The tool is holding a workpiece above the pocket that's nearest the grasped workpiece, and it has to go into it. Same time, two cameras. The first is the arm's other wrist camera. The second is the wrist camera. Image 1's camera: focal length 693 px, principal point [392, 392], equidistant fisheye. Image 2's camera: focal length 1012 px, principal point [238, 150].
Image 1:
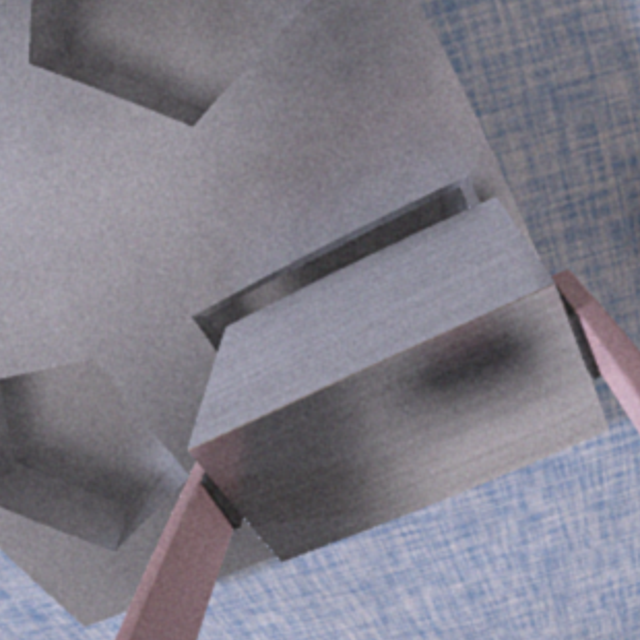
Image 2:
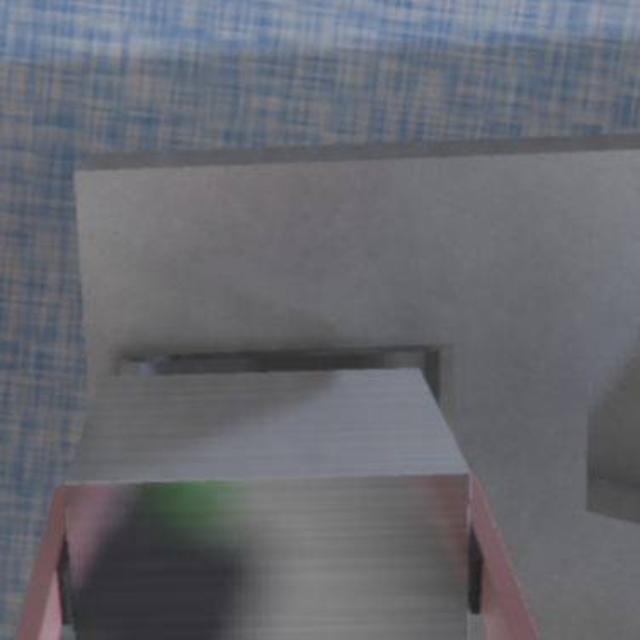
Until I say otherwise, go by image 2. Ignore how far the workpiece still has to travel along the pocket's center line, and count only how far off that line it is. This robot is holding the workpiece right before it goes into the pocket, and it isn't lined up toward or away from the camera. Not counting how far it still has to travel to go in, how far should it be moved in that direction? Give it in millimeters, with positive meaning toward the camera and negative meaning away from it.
-1.2 mm
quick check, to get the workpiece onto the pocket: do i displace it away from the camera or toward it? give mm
away from the camera, 1.2 mm
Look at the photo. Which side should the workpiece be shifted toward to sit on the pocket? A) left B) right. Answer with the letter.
B
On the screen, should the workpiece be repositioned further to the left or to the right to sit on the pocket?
It should be repositioned further to the right.
